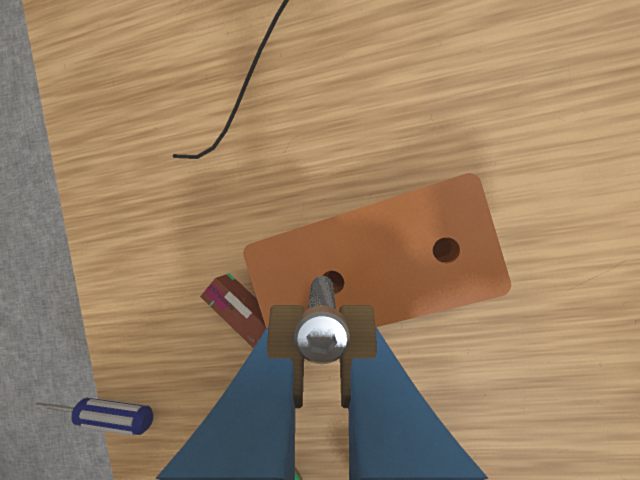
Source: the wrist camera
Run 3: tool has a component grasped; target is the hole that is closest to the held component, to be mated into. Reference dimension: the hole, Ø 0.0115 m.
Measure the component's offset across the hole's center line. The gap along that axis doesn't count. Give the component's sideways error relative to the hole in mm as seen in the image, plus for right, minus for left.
-3.1 mm
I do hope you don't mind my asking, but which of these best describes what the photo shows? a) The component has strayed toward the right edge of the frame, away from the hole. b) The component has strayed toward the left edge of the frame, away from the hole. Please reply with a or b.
b
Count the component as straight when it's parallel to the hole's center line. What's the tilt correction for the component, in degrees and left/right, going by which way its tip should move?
11° right
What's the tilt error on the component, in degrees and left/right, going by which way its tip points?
11° left
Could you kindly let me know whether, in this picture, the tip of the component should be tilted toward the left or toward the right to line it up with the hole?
The tip should be tilted toward the right.
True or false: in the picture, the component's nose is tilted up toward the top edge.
True
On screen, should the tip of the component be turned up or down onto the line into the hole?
down
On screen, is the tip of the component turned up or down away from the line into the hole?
up
